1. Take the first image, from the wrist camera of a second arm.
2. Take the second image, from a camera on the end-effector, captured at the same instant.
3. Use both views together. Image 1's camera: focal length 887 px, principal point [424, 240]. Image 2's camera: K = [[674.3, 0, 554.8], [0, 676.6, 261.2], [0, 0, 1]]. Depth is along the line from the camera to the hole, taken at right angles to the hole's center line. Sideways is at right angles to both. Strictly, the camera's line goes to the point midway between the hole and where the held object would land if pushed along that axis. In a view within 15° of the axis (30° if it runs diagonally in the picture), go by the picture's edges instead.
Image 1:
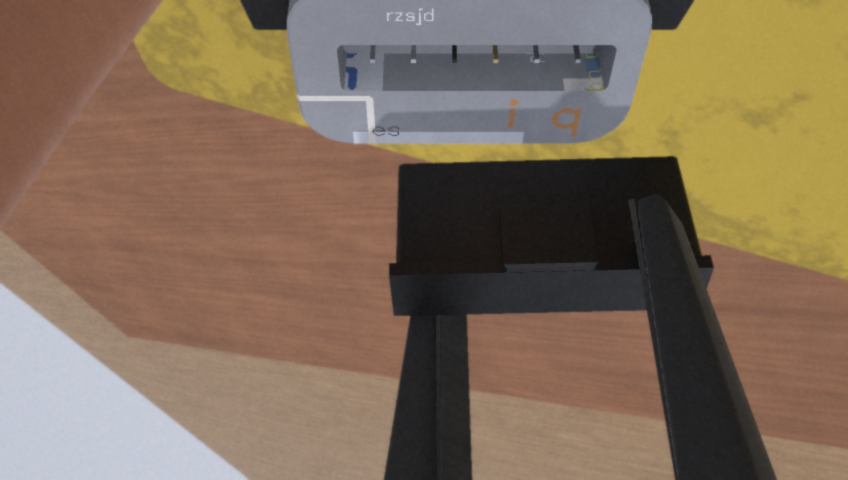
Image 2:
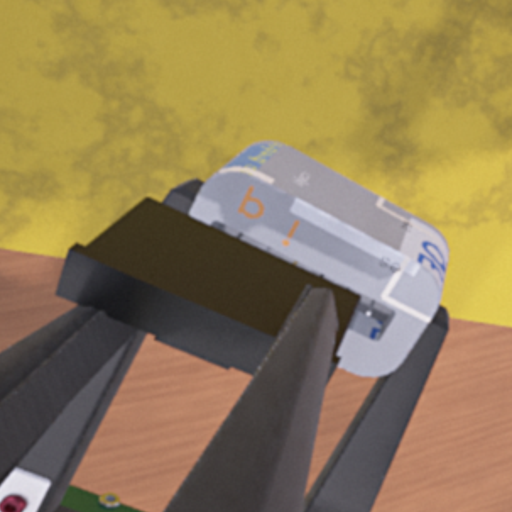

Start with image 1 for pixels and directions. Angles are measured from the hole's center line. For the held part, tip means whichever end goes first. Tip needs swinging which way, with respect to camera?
Toward the camera.
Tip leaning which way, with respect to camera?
Away from the camera.
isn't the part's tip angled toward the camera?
no
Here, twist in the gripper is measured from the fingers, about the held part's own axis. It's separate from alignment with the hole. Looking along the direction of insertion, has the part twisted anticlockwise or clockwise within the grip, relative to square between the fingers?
clockwise
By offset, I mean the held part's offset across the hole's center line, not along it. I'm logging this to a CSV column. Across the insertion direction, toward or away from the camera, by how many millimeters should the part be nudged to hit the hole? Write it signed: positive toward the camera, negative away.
9
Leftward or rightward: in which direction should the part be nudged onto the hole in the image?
Leftward
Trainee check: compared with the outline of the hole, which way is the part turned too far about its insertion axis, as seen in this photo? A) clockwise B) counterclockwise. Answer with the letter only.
B
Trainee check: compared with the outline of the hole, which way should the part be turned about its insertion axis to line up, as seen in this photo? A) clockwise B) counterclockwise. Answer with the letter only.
A
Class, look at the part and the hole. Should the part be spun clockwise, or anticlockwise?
clockwise
